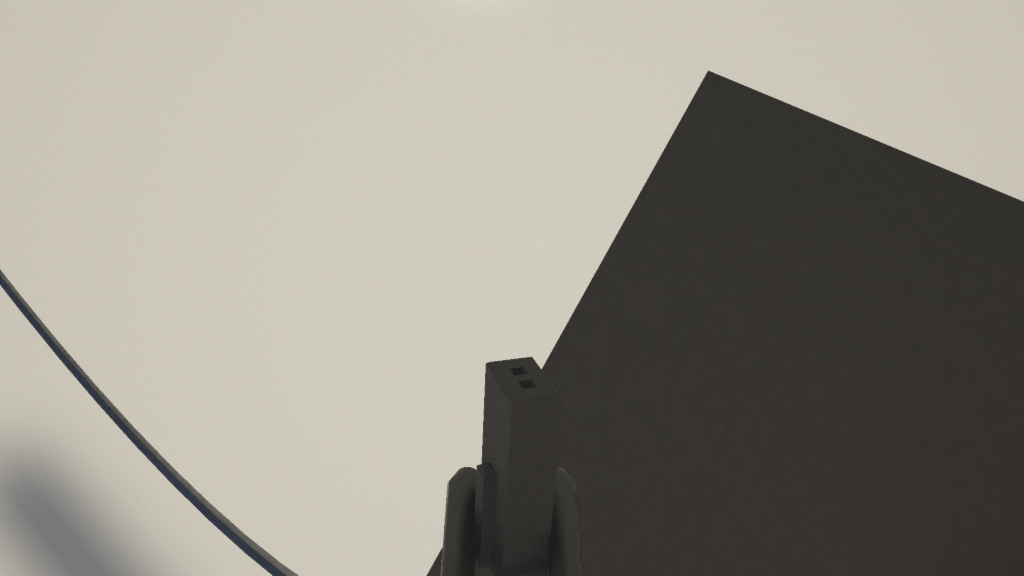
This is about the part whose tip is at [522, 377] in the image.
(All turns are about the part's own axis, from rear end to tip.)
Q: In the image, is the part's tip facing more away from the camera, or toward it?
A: Toward

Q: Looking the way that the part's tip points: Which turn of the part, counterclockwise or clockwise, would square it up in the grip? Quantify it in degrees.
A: Counterclockwise, 19 deg

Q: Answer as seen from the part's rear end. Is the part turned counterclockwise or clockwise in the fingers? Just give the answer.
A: Clockwise

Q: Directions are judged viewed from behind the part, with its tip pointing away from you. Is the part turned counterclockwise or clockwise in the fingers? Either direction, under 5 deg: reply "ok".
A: Clockwise
